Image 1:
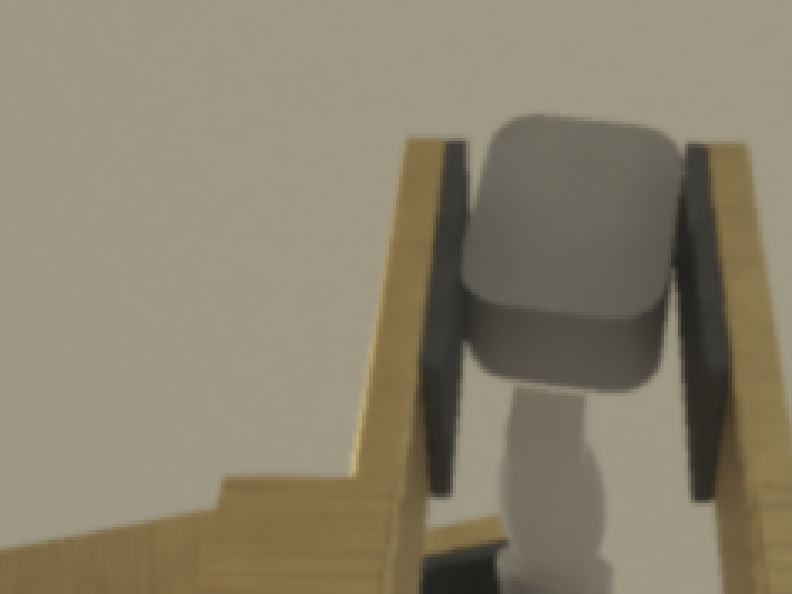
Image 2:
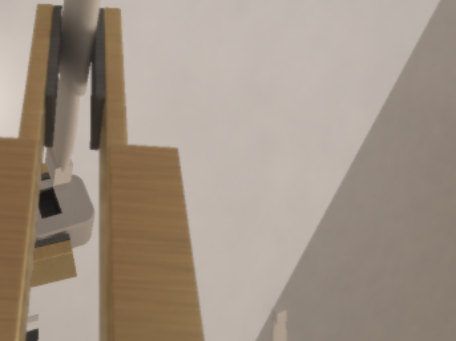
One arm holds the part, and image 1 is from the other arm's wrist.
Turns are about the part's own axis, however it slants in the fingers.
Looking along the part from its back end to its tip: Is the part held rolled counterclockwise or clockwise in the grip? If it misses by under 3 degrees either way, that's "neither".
Counterclockwise
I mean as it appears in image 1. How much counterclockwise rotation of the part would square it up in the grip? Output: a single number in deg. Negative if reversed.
21
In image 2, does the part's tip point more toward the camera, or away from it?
Away
